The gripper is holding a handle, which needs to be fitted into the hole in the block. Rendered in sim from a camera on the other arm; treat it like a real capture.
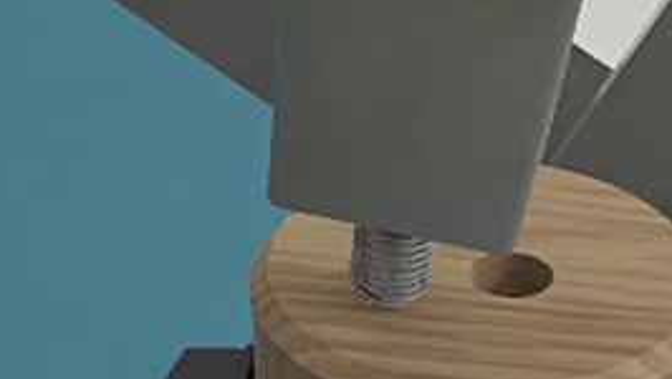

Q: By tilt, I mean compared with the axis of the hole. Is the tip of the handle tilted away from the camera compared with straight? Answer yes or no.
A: yes
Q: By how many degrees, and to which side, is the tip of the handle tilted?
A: 7° to the left
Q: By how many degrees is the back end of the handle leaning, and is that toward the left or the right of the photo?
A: 7°, toward the right.
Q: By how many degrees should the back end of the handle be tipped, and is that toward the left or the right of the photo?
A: 7°, toward the left.
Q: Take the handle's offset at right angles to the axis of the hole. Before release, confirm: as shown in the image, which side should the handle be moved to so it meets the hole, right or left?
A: Right
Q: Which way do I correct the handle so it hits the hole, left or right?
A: right
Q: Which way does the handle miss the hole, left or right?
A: left
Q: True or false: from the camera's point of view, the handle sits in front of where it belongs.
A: True
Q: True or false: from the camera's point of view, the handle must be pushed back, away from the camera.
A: True
